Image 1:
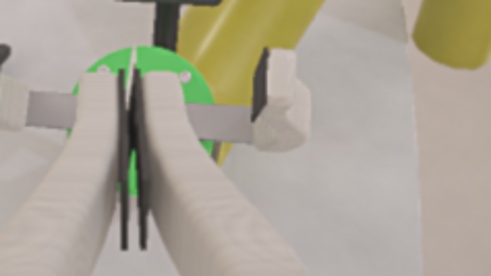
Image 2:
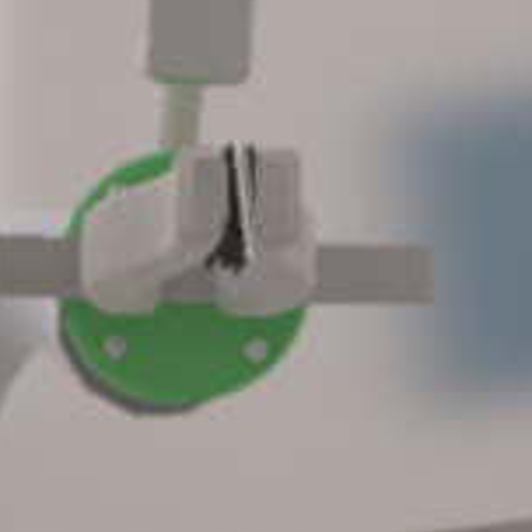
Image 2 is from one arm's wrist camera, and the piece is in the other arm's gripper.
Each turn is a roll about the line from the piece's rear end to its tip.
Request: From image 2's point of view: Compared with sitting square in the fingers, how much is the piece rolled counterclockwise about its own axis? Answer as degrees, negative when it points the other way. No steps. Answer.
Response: +7
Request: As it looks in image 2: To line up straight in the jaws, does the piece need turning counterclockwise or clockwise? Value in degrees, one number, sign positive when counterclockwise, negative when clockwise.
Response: -7
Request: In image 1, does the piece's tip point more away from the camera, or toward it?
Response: away
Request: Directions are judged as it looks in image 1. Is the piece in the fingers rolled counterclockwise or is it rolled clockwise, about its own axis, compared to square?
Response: clockwise
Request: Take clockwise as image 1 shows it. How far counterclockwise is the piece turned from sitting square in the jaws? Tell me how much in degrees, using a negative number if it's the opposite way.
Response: -7
